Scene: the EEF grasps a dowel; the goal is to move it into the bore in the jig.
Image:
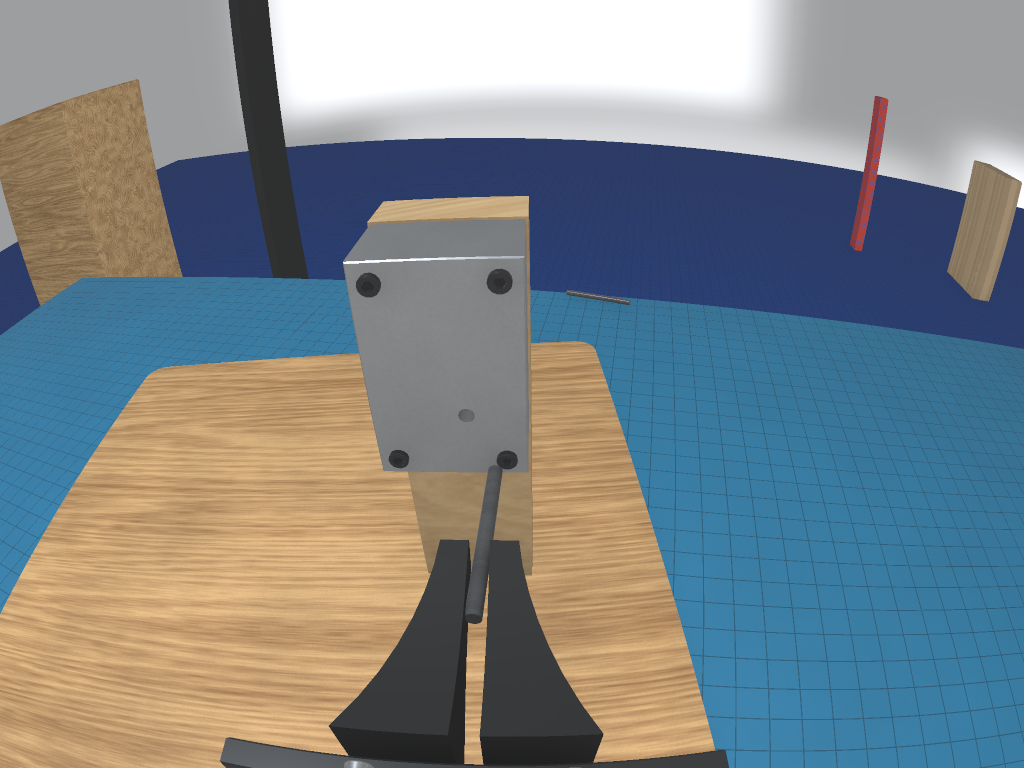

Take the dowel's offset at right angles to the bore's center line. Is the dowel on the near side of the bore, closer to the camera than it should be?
No
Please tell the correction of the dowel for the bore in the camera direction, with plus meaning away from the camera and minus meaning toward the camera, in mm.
-17.5 mm
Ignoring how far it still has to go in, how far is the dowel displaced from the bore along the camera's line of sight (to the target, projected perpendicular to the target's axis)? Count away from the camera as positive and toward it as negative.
+17.5 mm
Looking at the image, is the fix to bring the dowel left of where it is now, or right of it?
The fix is to bring it left.
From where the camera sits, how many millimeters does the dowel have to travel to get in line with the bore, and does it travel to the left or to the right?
9.0 mm, to the left
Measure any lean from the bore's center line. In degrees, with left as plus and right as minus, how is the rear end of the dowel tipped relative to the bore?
+3°
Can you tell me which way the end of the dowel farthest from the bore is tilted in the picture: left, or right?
Left
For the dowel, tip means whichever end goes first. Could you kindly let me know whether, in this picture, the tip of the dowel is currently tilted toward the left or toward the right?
The tip is tilted toward the right.
